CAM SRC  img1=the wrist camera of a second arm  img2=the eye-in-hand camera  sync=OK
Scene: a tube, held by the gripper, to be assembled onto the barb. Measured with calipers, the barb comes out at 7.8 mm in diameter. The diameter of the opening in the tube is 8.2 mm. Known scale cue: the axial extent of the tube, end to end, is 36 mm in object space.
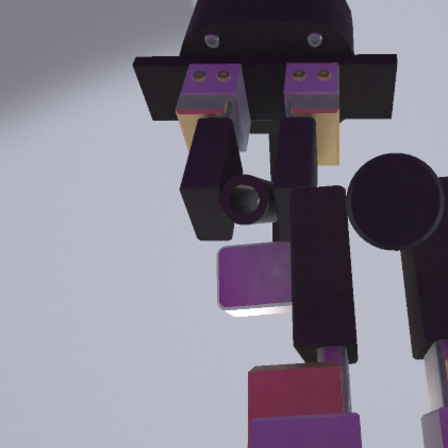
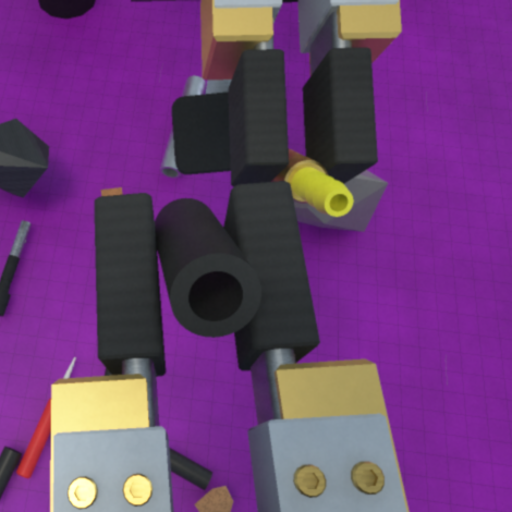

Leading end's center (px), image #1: (243, 199)
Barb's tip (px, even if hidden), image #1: (367, 208)
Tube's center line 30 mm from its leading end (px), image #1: (266, 202)
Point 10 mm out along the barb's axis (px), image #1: (365, 209)
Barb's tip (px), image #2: (338, 202)
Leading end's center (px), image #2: (185, 228)
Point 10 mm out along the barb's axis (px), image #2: (357, 214)
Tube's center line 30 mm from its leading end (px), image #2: (208, 281)
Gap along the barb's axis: 1 mm
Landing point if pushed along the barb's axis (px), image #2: (184, 227)
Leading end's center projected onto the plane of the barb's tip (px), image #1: (243, 199)

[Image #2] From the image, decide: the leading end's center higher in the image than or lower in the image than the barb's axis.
Lower

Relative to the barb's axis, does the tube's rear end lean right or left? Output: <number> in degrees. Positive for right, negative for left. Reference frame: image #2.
2

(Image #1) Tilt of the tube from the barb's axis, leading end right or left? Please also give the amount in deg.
Left, 2 degrees

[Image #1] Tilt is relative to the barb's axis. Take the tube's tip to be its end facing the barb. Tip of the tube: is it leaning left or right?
Left.
